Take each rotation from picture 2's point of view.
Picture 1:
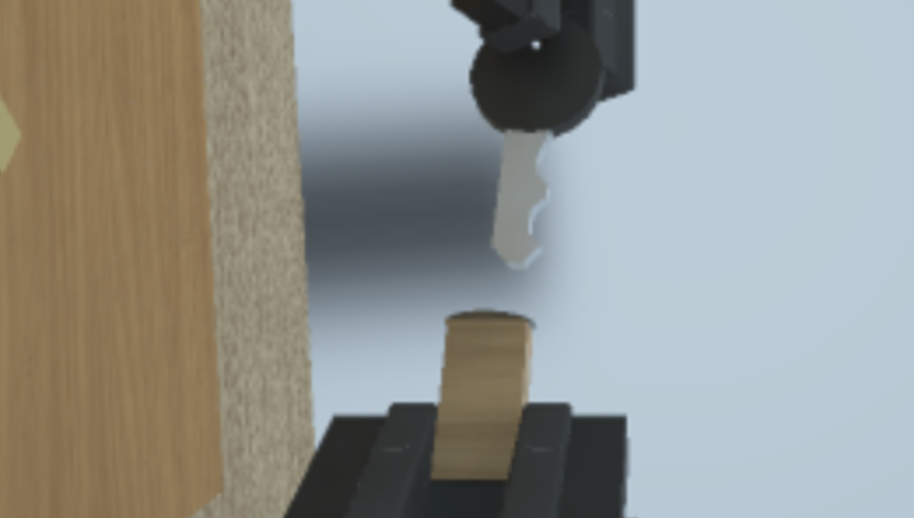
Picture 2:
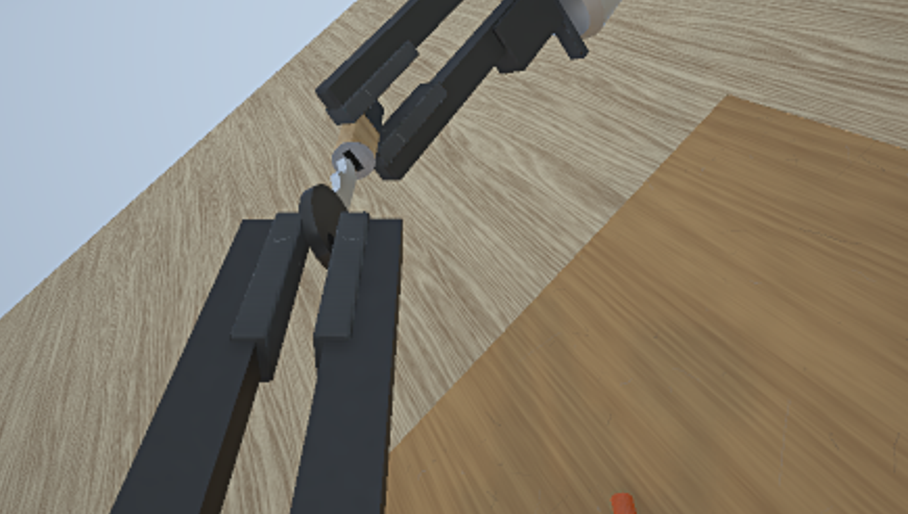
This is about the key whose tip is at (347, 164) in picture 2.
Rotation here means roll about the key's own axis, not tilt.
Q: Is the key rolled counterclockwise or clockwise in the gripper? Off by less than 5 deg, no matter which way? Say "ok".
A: counterclockwise

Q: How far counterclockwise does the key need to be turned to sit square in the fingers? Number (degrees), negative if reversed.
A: -28
